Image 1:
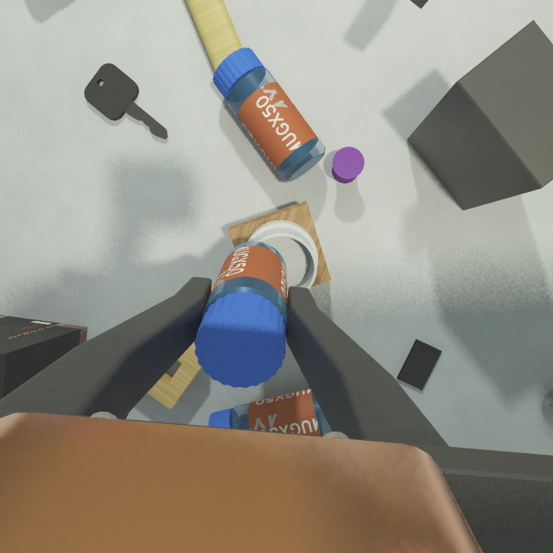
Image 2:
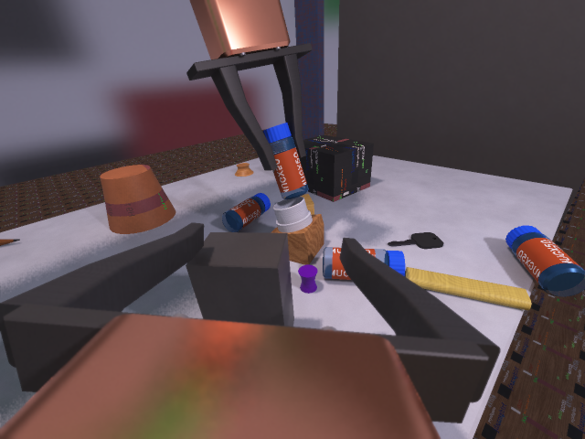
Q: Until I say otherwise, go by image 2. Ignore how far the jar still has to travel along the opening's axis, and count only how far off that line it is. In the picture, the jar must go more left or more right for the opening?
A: More left
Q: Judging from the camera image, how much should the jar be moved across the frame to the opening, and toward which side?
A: 9 mm toward the left
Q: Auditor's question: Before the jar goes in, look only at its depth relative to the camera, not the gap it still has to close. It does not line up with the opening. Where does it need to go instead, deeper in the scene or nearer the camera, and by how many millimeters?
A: Nearer the camera, 7 mm
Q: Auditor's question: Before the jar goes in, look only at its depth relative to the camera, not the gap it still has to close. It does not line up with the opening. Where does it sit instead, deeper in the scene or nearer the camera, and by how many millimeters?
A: Deeper in the scene, 7 mm
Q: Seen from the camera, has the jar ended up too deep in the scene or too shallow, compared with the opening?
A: Too deep
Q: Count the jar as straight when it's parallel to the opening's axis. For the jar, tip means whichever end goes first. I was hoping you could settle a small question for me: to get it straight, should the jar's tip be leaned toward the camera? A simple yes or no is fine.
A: No
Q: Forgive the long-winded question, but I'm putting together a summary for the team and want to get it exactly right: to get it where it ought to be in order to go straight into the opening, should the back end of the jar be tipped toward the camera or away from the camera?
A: Toward
